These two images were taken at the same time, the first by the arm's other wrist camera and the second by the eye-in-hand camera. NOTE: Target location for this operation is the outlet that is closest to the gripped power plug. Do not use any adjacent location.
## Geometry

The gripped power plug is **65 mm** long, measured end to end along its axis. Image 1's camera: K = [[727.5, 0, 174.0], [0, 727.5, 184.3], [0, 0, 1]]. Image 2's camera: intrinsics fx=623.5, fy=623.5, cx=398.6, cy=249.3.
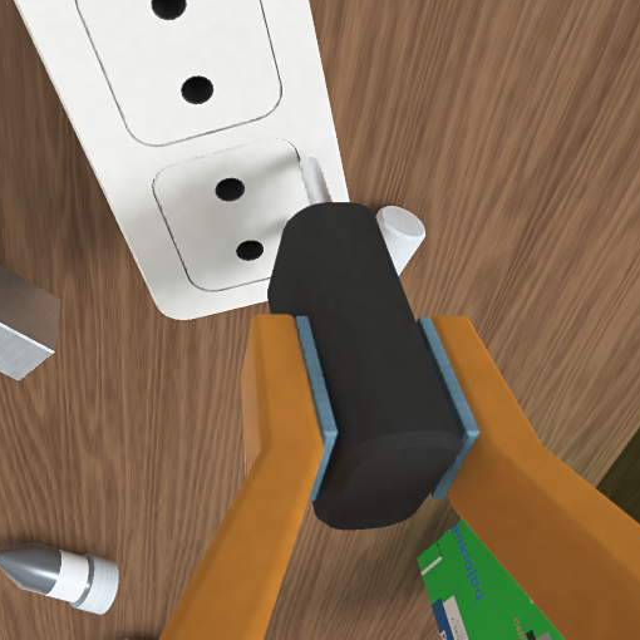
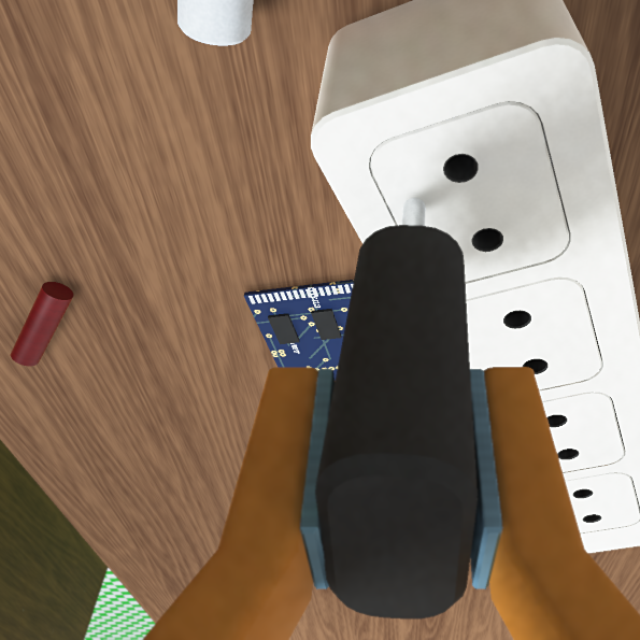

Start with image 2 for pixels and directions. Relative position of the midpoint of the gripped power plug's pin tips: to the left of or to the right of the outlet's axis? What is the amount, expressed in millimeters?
13 mm left
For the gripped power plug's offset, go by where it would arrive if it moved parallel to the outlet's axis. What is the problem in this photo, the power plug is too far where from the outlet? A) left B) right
A
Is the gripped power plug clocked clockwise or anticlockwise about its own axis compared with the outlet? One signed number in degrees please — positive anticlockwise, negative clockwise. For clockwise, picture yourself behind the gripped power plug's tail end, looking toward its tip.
-20
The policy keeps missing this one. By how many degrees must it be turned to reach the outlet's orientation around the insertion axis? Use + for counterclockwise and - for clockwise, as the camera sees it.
20°
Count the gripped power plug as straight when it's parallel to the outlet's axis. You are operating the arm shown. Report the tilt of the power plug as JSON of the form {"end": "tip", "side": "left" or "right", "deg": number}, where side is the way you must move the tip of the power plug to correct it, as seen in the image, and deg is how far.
{"end": "tip", "side": "left", "deg": 2}
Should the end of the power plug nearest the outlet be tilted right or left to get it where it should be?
left
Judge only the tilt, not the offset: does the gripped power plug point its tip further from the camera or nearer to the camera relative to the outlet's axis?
Further
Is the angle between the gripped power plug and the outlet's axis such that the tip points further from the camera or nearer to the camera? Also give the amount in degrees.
8 degrees further
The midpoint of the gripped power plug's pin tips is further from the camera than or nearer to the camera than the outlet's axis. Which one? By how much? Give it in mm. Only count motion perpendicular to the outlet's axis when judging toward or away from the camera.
8 mm further
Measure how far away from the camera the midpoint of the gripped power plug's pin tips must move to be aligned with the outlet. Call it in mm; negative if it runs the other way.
-8
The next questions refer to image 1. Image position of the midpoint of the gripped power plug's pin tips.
[299, 194]
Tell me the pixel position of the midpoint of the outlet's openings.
[240, 221]
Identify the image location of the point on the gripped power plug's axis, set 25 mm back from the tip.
[326, 286]
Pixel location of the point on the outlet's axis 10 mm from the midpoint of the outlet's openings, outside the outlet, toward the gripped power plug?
[245, 251]
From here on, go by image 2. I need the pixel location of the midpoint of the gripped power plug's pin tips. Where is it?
[413, 246]
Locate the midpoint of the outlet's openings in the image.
[474, 206]
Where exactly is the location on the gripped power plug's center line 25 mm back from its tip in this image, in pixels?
[408, 329]
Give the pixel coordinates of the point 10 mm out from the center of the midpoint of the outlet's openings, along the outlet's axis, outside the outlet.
[479, 239]
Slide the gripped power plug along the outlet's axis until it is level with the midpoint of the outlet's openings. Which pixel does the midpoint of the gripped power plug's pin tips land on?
[413, 241]
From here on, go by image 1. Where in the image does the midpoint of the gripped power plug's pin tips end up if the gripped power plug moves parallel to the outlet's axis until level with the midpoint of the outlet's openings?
[298, 190]
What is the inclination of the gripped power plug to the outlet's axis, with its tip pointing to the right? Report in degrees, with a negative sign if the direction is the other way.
0
